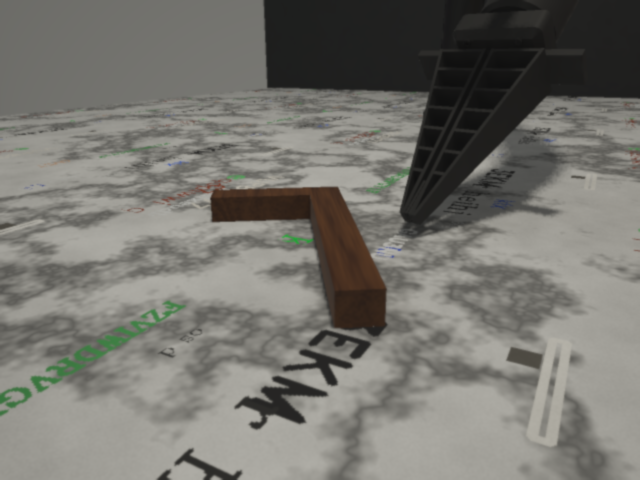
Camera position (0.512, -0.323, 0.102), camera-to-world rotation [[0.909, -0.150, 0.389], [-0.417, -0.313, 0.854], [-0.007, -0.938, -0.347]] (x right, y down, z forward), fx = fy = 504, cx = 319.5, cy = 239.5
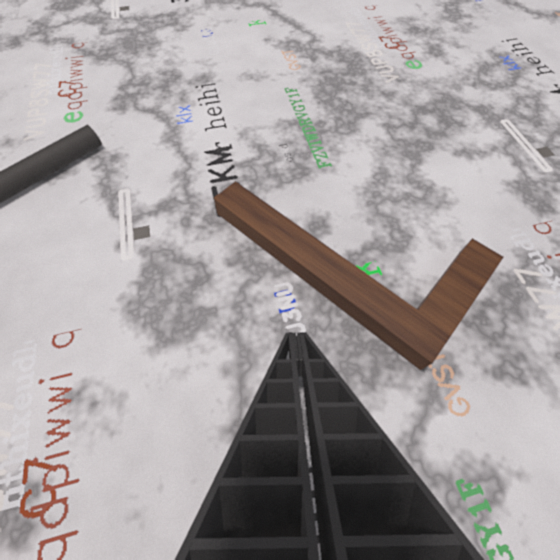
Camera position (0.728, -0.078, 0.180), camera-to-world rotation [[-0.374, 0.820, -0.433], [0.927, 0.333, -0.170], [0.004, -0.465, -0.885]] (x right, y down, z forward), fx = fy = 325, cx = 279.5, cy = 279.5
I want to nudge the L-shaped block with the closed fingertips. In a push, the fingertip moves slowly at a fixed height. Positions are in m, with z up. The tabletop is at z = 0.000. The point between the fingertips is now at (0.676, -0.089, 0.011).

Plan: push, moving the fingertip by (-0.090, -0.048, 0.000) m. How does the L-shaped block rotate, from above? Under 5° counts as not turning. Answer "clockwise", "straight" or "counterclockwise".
clockwise
